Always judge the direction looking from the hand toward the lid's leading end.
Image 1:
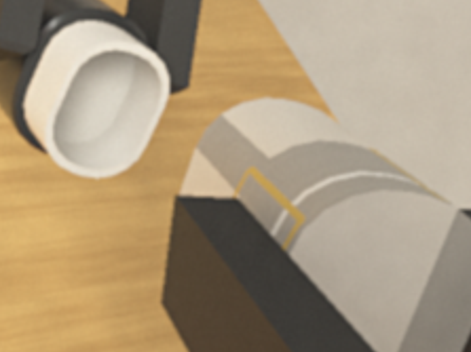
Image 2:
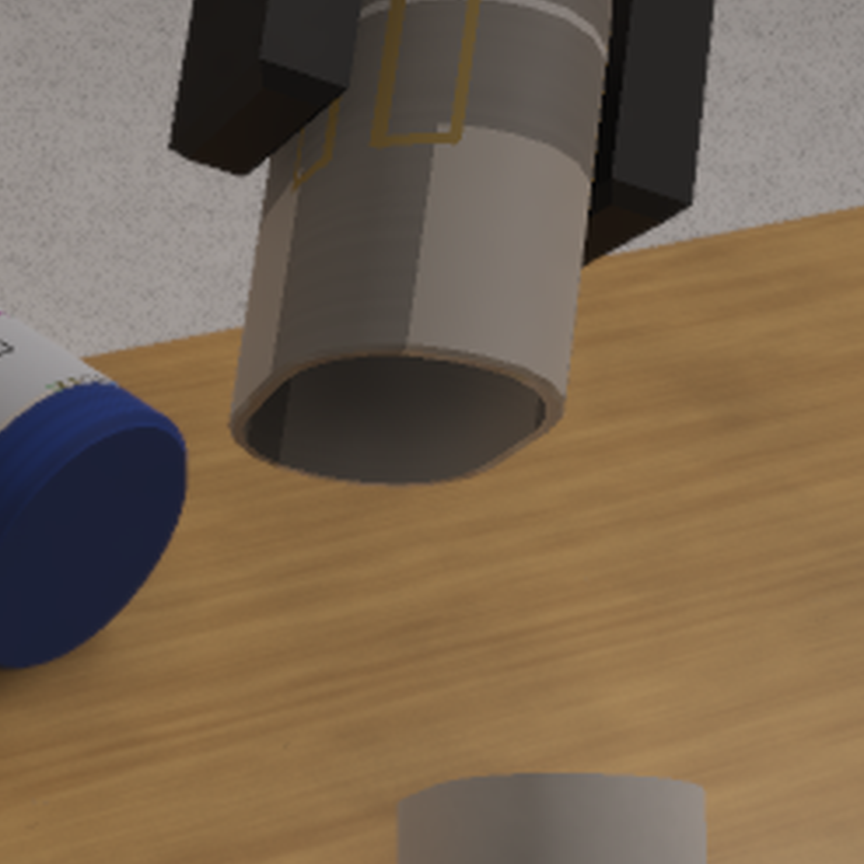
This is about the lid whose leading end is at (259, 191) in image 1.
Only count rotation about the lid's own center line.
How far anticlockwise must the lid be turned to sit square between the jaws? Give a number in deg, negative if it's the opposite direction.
+11
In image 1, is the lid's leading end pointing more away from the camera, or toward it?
away
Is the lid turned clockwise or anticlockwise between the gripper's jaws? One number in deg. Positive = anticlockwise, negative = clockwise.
-11
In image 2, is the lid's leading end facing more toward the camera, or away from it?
toward
